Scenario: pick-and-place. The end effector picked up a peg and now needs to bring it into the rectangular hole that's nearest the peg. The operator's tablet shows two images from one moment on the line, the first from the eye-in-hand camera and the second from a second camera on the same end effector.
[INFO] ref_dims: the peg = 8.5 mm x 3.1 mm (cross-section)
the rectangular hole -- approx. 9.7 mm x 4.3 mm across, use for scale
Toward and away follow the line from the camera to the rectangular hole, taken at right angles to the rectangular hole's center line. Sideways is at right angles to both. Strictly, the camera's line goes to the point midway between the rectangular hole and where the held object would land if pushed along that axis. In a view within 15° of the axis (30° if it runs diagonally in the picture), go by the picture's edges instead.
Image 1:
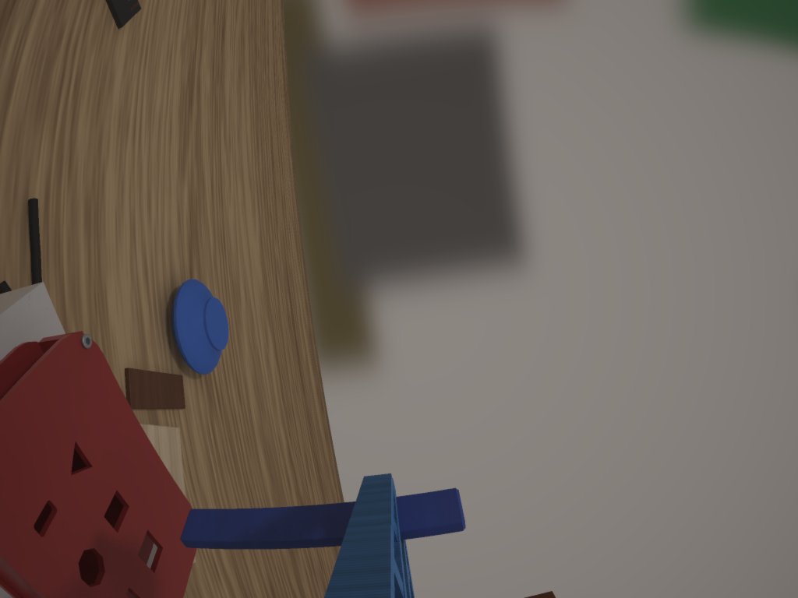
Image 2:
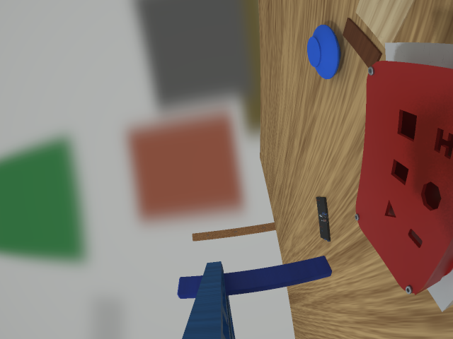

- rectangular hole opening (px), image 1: (46, 518)
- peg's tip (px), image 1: (186, 528)
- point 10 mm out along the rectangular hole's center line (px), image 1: (71, 522)
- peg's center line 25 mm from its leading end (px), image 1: (300, 526)
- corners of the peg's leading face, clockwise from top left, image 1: (189, 511), (193, 517), (184, 545), (179, 539)
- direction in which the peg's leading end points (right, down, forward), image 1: [-0.99, 0.15, 0.01]
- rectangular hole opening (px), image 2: (414, 238)
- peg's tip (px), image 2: (328, 265)
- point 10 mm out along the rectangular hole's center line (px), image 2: (399, 244)
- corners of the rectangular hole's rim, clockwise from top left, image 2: (410, 227), (422, 241), (419, 248), (407, 235)
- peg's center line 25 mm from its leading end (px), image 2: (262, 279)
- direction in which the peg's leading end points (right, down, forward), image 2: [0.99, -0.14, -0.03]
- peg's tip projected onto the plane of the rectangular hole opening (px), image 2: (413, 236)
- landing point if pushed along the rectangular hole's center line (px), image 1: (47, 515)
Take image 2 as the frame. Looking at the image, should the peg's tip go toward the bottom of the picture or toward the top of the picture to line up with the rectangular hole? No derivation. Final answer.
down
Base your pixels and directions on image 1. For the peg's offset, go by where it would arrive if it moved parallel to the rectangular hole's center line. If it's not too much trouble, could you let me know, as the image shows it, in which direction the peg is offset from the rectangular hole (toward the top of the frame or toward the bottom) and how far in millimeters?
Toward the top of the frame, 0.9 mm
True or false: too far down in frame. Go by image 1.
False
